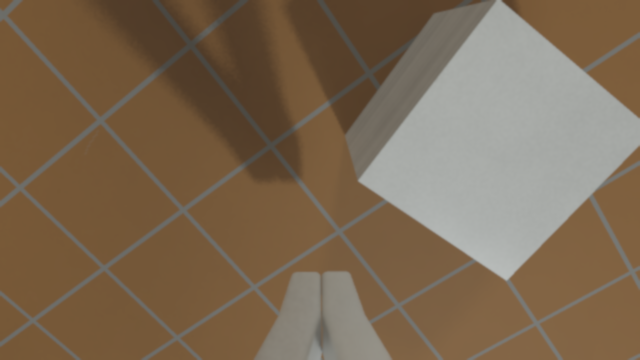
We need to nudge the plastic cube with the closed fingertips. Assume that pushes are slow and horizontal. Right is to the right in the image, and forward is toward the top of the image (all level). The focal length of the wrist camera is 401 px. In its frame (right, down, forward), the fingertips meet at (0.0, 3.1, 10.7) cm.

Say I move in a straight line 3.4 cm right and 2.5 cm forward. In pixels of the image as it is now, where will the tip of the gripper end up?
(458, 208)

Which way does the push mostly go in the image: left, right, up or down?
right

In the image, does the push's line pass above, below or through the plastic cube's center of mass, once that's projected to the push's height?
Below it

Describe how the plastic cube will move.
It slides, and turns counterclockwise by about 20° (seen from above).
